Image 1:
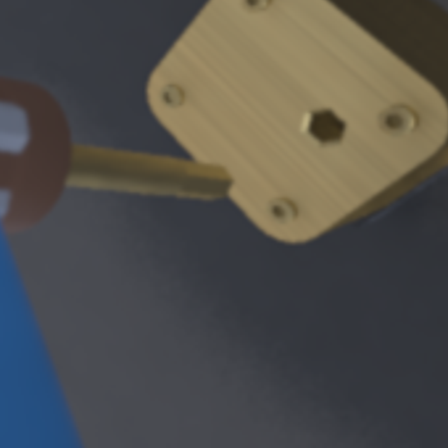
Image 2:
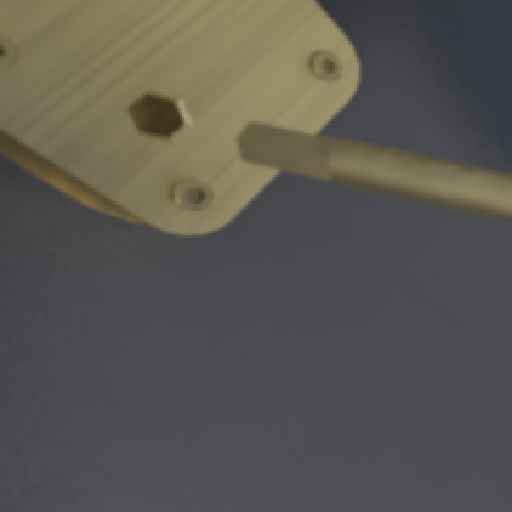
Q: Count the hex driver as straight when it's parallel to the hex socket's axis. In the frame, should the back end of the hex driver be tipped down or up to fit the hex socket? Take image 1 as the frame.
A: down
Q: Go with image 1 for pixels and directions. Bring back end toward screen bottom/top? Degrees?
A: Toward screen bottom, 16°
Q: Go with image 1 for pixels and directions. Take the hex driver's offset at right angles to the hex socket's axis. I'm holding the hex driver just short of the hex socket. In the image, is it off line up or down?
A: down
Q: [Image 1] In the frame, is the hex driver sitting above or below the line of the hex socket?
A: Below
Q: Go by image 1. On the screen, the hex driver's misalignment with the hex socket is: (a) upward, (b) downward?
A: (b) downward
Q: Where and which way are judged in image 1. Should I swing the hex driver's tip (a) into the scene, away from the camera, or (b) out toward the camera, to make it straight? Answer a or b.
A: b
